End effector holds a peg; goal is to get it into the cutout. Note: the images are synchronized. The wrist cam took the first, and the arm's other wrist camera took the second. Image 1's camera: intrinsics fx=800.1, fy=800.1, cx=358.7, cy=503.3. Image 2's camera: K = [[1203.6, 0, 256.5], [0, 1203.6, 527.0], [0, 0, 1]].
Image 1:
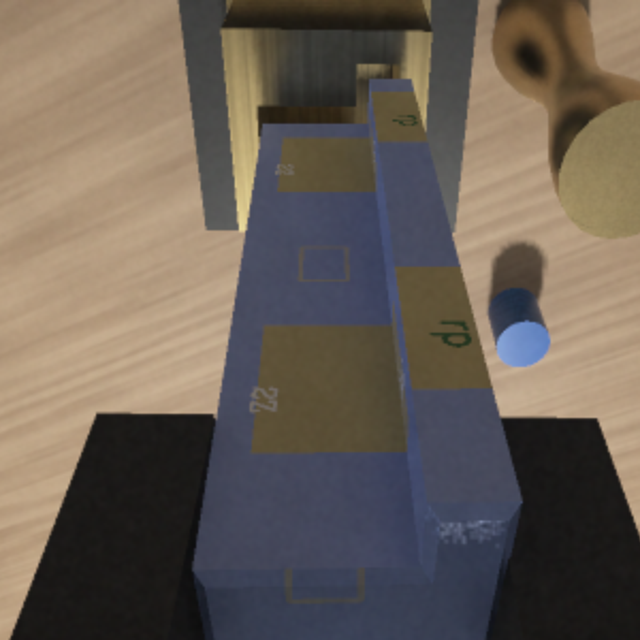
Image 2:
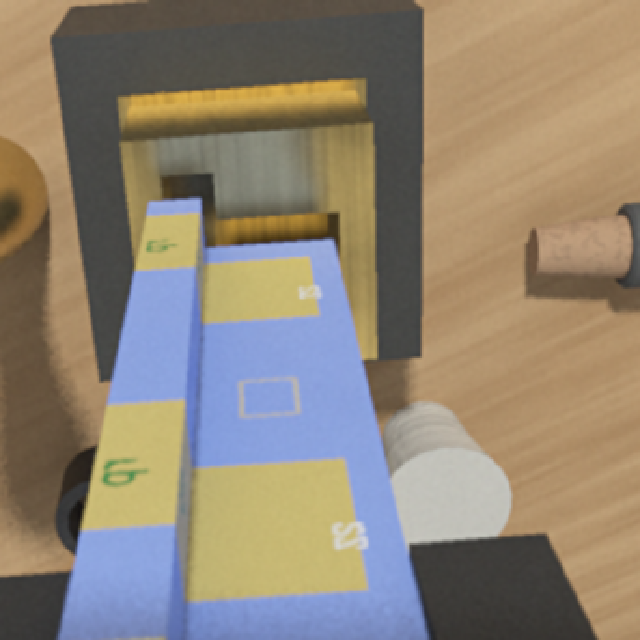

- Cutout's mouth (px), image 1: (327, 139)
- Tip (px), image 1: (336, 154)
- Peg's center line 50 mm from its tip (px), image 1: (339, 262)
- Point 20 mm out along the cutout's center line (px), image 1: (326, 174)
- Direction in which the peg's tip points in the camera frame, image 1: [-0.03, -0.69, 0.72]
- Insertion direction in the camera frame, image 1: [-0.01, -0.69, 0.72]
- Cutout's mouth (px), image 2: (255, 256)
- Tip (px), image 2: (246, 280)
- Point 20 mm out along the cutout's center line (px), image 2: (259, 293)
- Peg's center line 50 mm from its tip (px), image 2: (250, 401)
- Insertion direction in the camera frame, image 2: [-0.04, -0.51, 0.86]
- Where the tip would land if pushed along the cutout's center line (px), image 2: (244, 260)
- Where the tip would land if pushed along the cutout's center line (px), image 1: (336, 136)
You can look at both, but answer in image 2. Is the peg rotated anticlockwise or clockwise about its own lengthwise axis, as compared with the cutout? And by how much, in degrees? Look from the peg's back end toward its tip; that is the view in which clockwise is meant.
0 degrees
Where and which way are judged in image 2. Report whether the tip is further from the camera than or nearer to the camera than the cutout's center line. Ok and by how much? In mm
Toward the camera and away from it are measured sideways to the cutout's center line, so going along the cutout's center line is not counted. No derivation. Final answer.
Further, 0.7 mm
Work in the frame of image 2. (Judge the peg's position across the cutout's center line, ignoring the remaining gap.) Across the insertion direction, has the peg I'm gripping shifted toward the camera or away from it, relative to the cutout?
It has shifted away from the camera.
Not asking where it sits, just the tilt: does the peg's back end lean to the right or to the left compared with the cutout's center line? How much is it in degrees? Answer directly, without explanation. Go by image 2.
Left, 1 degree
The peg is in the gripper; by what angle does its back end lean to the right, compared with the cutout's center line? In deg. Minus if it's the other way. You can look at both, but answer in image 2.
-1
